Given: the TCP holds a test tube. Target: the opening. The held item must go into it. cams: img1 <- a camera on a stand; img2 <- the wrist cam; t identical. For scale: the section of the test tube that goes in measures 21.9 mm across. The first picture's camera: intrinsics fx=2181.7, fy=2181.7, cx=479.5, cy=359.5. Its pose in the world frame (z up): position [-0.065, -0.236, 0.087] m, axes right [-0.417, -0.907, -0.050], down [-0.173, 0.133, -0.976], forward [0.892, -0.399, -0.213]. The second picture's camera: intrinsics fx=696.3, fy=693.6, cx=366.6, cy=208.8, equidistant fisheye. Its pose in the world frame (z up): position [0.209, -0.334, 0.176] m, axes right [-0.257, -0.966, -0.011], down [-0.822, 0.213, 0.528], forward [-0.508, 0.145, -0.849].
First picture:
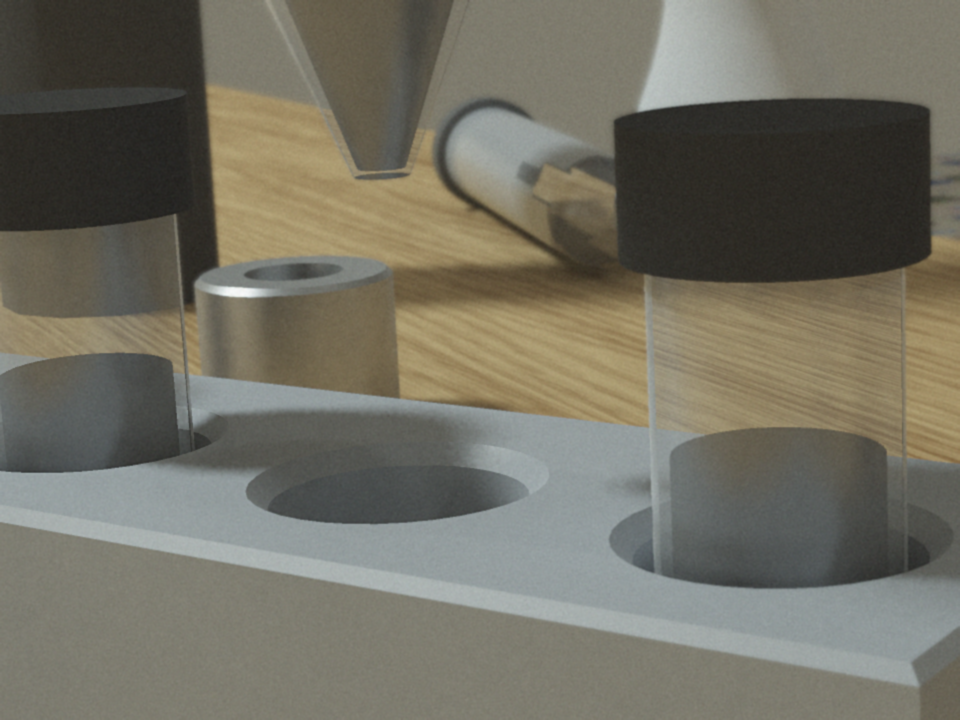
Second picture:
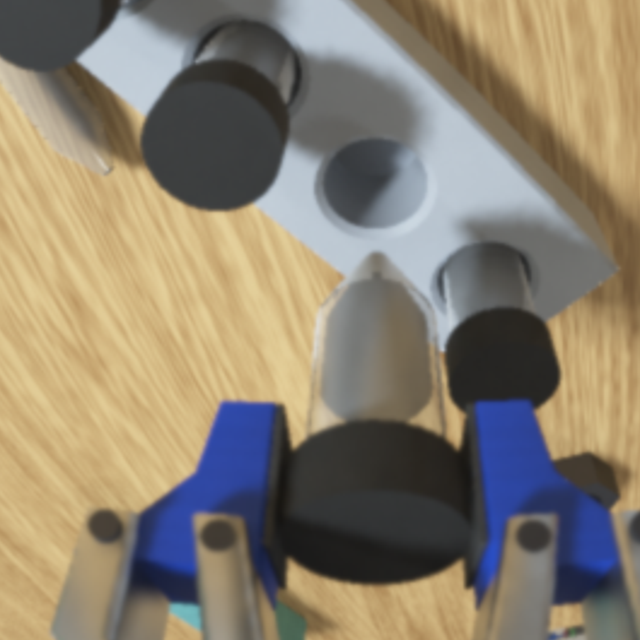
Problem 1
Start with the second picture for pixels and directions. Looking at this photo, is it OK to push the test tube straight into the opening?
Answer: Yes. It's lined up and straight, so guide it straight in.
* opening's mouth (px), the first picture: (397, 480)
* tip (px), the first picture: (382, 176)
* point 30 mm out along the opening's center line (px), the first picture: (379, 175)
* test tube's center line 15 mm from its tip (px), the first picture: (372, 17)
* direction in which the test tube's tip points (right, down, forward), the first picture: [0.05, 0.98, 0.21]
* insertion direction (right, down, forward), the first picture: [0.05, 0.98, 0.21]
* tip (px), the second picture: (376, 262)
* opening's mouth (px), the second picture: (375, 189)
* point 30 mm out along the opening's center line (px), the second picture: (375, 262)
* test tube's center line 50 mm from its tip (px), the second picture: (376, 456)
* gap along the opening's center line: 30 mm
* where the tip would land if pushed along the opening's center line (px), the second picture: (376, 189)
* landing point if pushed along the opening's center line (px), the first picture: (400, 479)
